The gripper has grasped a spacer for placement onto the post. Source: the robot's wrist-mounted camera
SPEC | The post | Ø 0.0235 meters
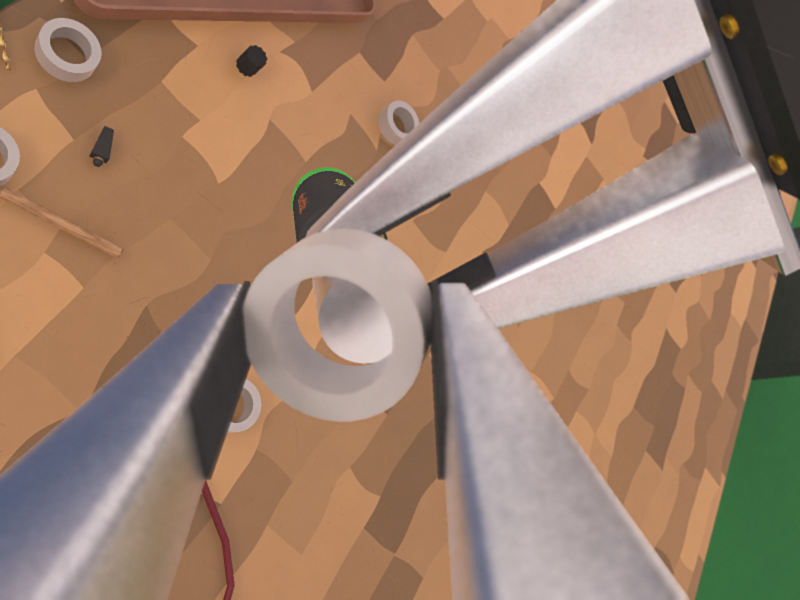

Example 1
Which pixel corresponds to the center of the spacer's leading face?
(349,312)
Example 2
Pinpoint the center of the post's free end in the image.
(368,318)
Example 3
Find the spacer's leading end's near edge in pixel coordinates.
(325,230)
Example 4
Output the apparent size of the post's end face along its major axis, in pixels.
99 px
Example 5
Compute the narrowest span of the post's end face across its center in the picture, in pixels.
91 px
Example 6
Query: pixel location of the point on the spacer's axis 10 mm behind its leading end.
(335,330)
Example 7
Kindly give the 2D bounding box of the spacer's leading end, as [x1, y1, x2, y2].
[268, 229, 434, 390]
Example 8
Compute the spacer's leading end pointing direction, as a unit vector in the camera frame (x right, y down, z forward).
[0.20, -0.31, 0.93]
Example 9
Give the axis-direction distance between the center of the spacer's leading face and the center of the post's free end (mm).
16.1 mm
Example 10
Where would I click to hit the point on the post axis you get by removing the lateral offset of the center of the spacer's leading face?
(377,344)
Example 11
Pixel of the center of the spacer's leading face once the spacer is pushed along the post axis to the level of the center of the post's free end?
(342,289)
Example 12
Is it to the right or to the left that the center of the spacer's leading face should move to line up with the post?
right
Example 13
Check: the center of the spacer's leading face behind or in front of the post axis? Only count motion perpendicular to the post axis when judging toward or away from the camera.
in front
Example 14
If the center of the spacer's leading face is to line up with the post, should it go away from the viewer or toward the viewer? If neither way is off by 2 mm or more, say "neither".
away
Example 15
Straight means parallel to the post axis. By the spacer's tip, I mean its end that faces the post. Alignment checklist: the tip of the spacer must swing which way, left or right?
left
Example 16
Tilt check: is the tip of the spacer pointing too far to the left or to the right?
right
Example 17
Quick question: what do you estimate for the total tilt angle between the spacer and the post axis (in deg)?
21°
